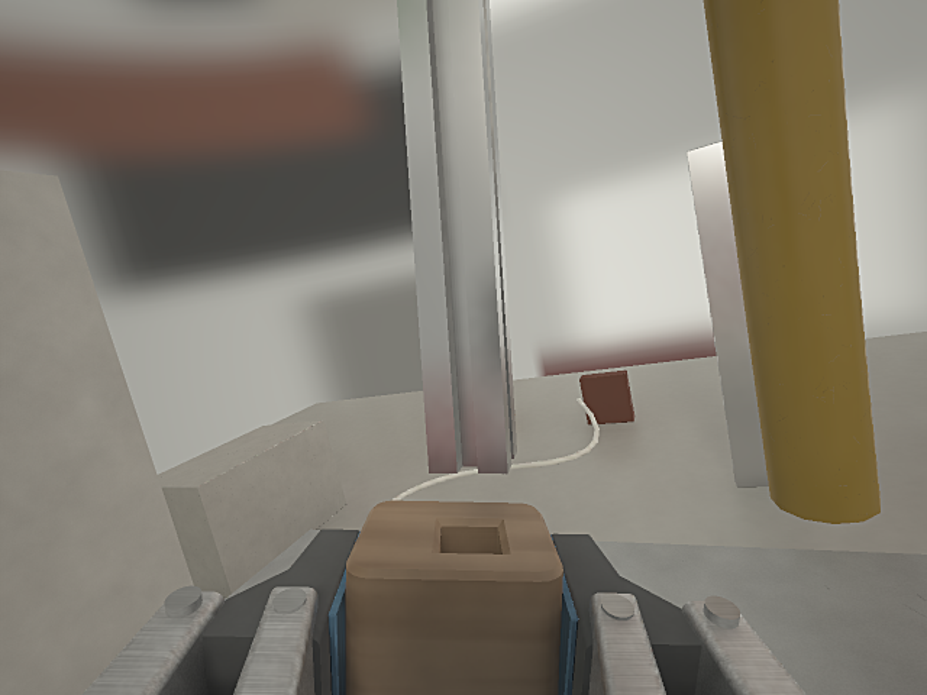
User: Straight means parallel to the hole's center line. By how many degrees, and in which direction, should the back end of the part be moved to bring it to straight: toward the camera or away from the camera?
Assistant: 2°, toward the camera
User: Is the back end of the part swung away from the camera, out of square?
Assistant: Yes
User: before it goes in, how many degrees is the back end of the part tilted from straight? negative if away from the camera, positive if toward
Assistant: -2°
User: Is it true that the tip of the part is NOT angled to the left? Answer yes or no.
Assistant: yes
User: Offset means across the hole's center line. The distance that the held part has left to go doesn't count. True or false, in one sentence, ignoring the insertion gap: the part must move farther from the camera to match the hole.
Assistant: True, it must move farther from the camera.
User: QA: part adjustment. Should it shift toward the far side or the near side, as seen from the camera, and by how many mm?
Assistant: Far side, 17.6 mm
